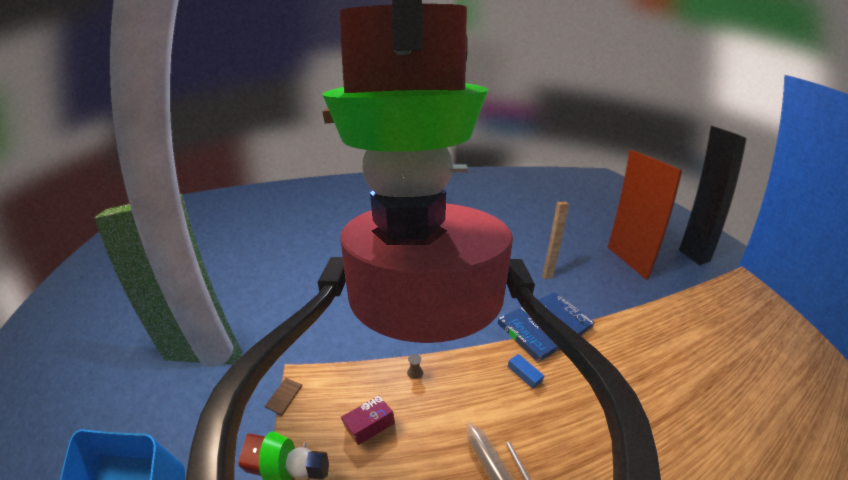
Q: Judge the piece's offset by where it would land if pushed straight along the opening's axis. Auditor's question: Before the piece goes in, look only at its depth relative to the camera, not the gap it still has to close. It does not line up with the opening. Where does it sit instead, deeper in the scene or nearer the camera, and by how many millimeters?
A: Deeper in the scene, 2.6 mm
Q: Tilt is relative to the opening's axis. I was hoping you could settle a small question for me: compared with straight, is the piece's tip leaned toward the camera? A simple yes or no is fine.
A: No
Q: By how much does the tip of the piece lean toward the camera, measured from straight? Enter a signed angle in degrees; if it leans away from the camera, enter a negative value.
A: -10°
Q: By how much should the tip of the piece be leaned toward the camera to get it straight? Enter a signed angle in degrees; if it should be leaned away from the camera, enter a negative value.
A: 10°
